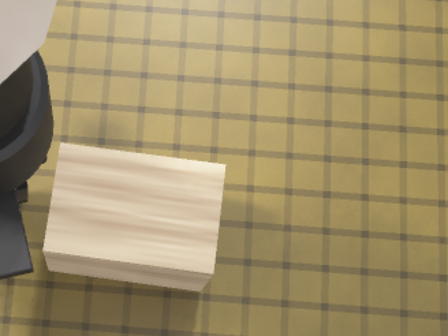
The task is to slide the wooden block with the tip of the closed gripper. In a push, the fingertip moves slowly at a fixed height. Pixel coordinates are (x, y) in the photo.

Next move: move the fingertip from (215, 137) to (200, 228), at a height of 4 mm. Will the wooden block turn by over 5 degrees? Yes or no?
Yes
